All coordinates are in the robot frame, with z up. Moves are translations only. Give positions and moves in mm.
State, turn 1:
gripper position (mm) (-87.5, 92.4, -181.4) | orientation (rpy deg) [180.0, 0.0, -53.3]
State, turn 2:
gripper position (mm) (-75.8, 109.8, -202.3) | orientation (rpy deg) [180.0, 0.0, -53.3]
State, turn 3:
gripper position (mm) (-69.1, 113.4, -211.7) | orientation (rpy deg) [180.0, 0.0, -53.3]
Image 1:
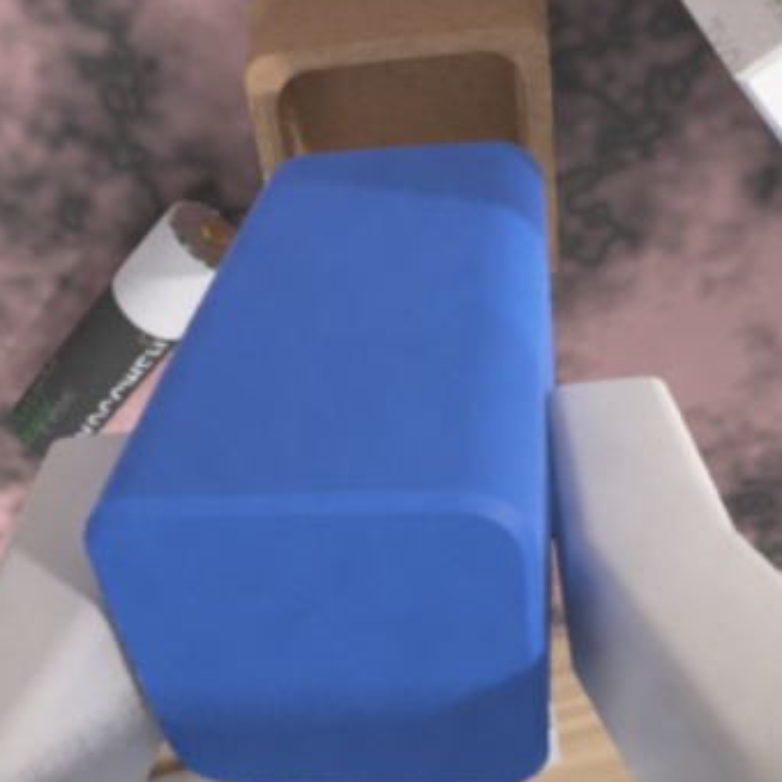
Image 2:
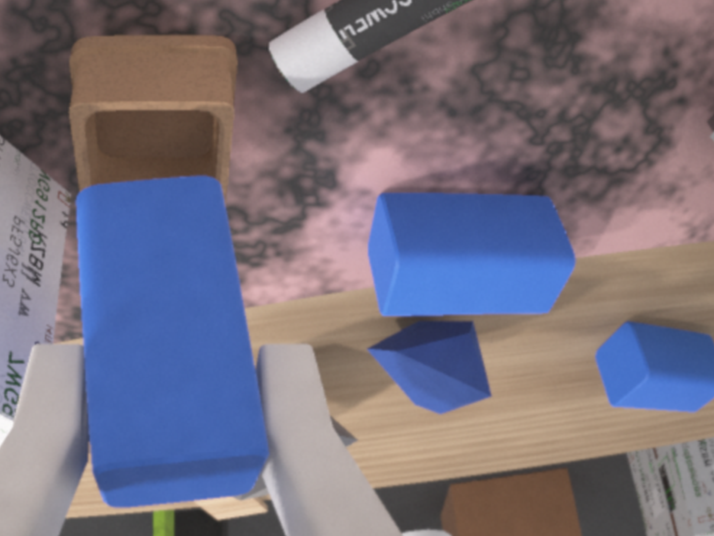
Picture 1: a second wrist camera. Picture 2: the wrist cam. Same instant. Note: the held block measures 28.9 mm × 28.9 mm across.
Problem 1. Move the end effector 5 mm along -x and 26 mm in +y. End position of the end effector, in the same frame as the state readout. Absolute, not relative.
(-74.1, 139.4, -211.7)
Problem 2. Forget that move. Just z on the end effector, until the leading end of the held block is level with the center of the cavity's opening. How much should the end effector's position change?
(0.0, 0.0, -19.6)
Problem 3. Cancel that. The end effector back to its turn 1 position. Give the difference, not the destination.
(-18.4, -21.0, 30.3)
